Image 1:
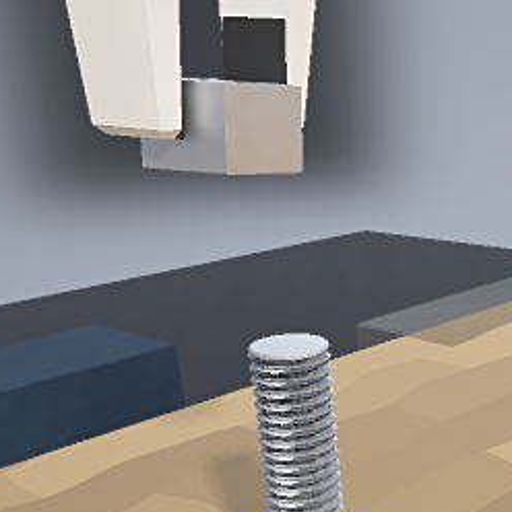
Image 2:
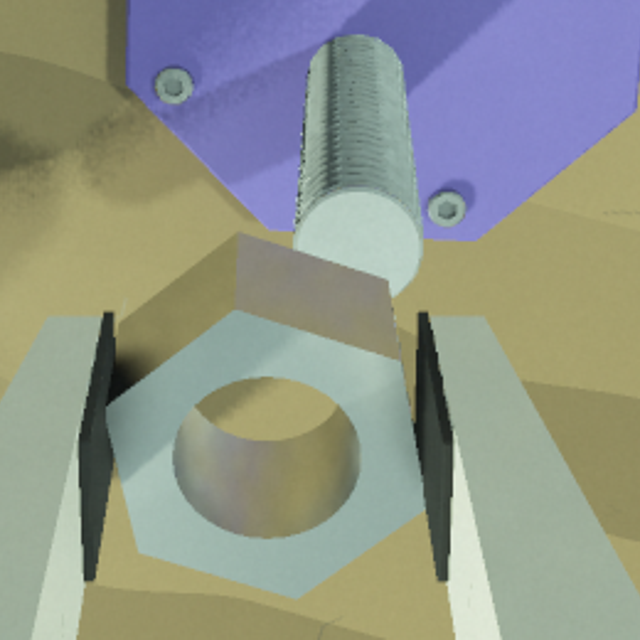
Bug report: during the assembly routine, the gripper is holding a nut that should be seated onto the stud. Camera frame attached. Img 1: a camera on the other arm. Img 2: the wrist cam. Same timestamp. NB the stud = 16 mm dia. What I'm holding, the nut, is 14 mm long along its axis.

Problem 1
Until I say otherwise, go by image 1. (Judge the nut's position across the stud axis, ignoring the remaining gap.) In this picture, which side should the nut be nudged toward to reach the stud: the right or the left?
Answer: It should be nudged toward the right.

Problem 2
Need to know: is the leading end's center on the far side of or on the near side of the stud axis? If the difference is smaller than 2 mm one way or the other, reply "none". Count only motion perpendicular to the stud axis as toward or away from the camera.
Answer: Near side

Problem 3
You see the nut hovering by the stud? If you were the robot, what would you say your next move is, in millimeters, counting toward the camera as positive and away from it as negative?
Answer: -5.1 mm

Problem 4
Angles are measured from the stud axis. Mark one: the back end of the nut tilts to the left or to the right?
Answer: right

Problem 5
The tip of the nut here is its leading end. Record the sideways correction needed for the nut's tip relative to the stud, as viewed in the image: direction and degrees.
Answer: Right, 5°
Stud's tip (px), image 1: [288, 344]
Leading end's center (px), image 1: [222, 166]
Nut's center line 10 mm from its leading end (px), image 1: [219, 104]
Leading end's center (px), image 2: [266, 367]
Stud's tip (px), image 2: [358, 248]
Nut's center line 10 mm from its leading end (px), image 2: [266, 433]
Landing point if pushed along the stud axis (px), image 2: [282, 218]
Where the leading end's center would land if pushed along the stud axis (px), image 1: [245, 354]

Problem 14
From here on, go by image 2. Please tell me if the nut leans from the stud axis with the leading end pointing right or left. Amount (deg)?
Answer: Left, 3°

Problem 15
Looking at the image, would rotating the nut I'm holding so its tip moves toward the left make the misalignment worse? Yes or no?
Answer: Yes

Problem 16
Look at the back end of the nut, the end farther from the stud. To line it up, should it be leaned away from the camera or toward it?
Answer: Toward it

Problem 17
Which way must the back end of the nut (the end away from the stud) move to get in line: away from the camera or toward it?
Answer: Toward it
